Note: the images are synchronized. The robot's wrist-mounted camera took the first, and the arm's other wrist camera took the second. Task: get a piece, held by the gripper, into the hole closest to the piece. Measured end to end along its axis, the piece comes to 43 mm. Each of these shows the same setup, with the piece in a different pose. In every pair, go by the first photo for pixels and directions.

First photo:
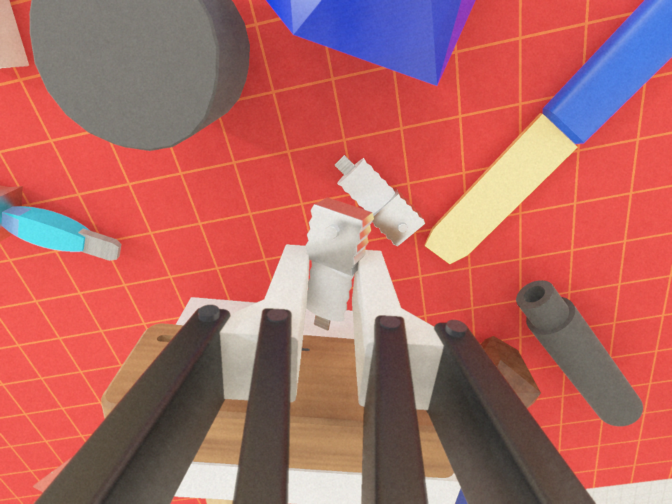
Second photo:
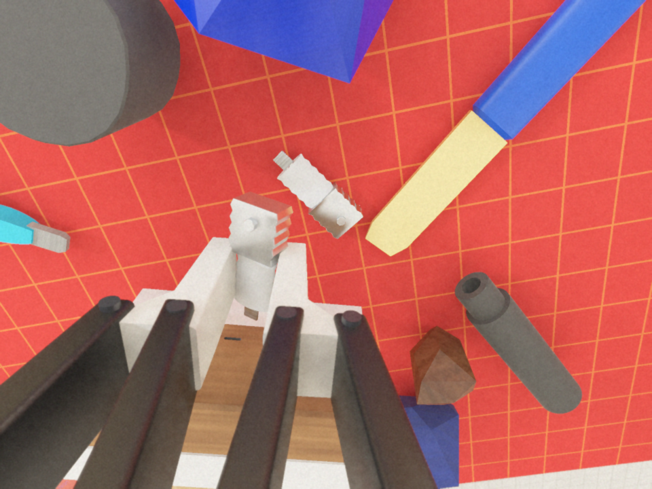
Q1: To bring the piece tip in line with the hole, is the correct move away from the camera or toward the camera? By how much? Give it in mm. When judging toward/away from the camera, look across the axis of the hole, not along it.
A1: toward, 0.5 mm

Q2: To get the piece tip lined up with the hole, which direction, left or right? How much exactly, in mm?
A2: left, 6.2 mm

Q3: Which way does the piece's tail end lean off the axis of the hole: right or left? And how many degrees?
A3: right, 3.8 degrees

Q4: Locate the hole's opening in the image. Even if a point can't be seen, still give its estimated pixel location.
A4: (300, 349)

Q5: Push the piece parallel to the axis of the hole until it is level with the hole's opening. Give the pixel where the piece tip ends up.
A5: (318, 349)

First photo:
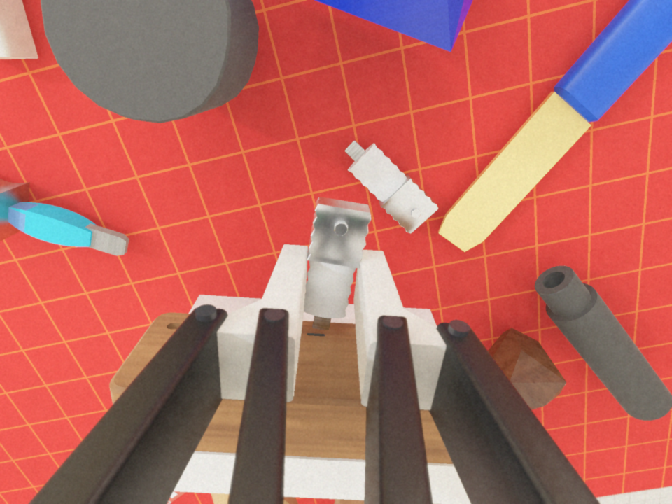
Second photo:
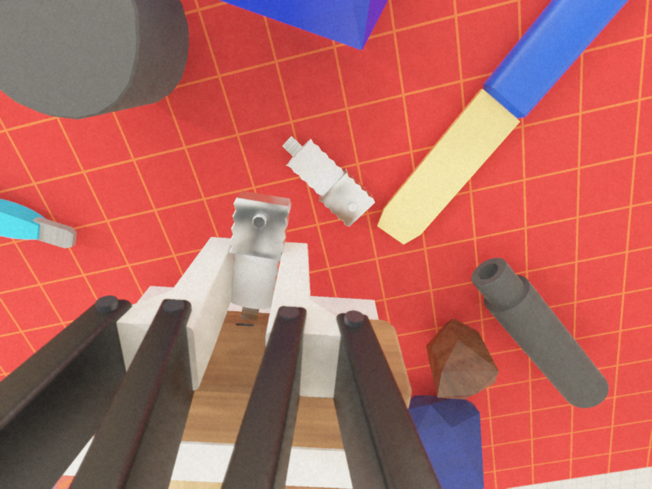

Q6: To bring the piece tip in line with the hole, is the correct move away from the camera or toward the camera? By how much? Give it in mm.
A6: toward, 1.0 mm

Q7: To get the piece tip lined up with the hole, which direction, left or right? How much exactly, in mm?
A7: left, 1.4 mm

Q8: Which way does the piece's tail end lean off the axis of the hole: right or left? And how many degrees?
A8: right, 5.7 degrees

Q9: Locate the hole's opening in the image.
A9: (316, 334)

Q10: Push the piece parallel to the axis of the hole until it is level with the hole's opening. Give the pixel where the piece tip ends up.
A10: (320, 333)

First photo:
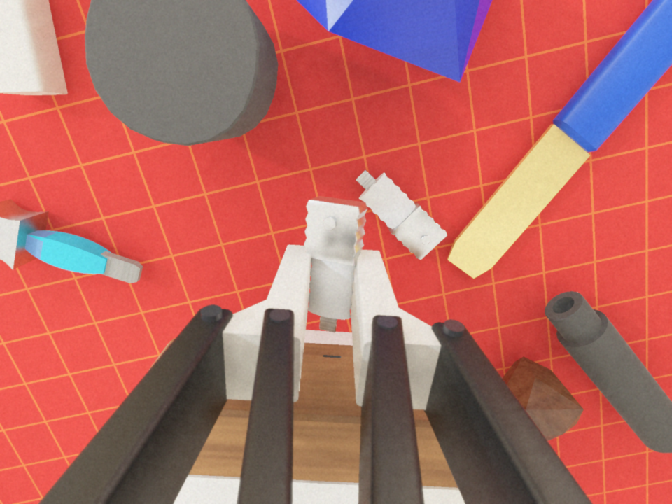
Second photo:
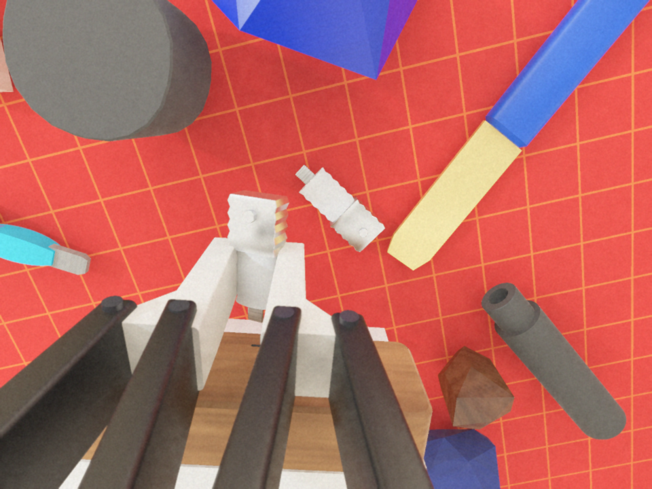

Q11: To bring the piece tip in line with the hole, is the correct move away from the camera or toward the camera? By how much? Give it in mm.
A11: toward, 2.4 mm

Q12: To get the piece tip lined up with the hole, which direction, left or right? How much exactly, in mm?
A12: right, 2.1 mm

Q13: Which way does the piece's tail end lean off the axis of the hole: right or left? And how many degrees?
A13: right, 0.2 degrees

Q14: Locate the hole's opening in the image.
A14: (332, 356)

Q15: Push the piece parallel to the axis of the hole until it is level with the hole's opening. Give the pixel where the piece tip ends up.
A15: (325, 352)

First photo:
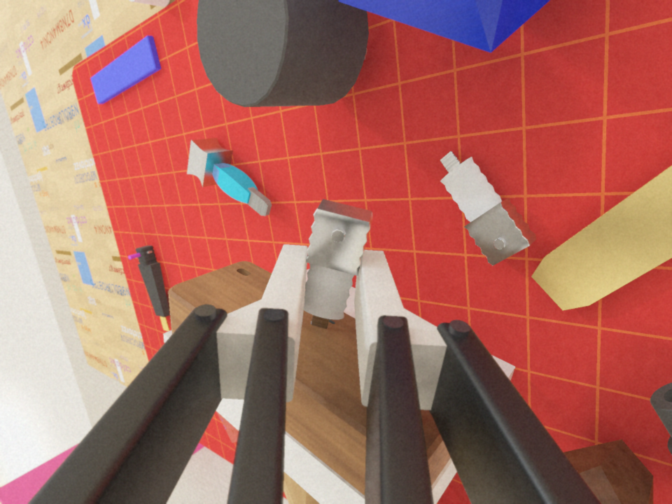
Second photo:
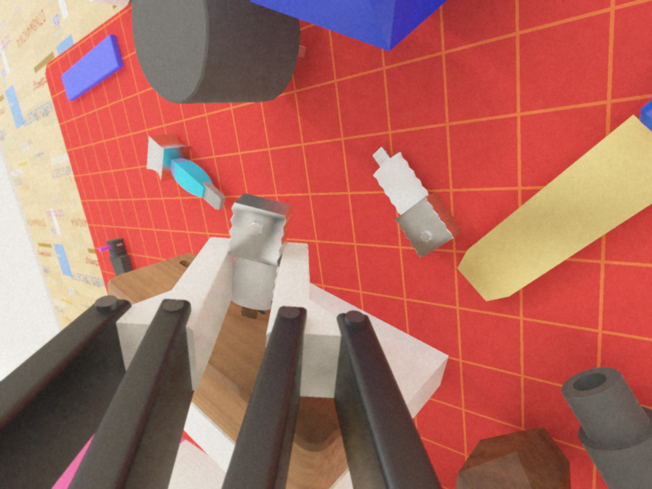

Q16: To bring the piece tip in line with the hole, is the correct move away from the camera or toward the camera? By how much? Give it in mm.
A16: away, 4.9 mm

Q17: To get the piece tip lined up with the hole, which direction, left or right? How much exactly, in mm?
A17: right, 2.9 mm

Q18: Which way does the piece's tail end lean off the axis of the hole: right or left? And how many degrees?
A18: right, 5.7 degrees

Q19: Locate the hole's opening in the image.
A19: (328, 319)

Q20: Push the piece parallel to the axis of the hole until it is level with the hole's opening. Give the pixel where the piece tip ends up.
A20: (318, 327)

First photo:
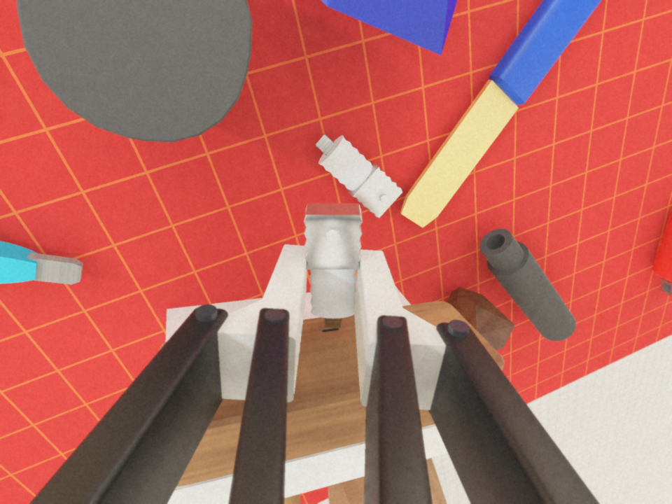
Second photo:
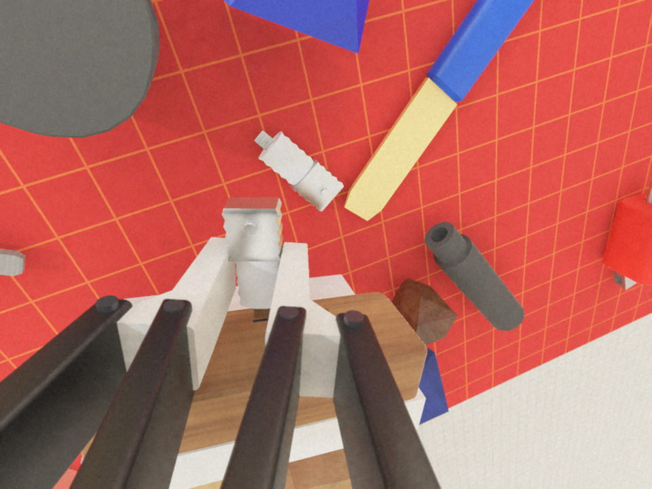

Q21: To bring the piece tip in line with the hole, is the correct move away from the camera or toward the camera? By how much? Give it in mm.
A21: away, 1.9 mm

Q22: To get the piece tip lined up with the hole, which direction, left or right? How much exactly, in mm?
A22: left, 0.7 mm

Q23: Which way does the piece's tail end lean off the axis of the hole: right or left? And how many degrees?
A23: left, 3.9 degrees

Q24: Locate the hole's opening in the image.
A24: (330, 330)

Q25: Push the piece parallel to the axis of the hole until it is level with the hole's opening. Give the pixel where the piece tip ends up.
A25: (332, 333)
